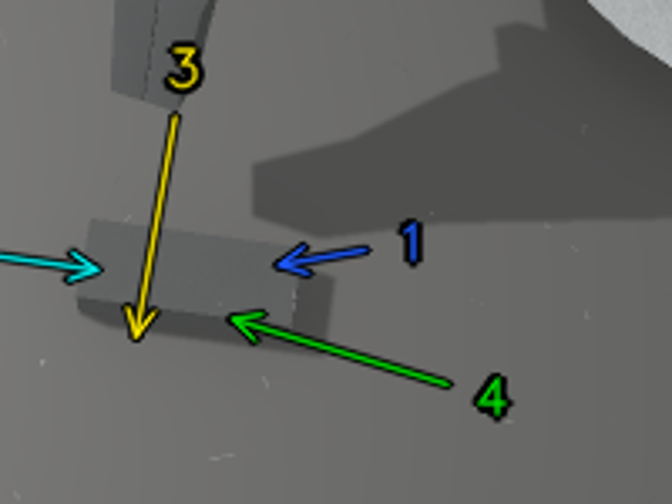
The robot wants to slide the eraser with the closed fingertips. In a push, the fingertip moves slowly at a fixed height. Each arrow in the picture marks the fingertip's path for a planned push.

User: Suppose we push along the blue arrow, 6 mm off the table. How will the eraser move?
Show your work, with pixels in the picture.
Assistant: The push goes from (366, 250) to (279, 264).
In the picture, it goes mostly left.
The center of mass is at (189, 280).
The push's line passes through the center of mass.
Pushing left, through the center of mass, slides it with almost no turn.
Answer: It slides along with almost no turn.
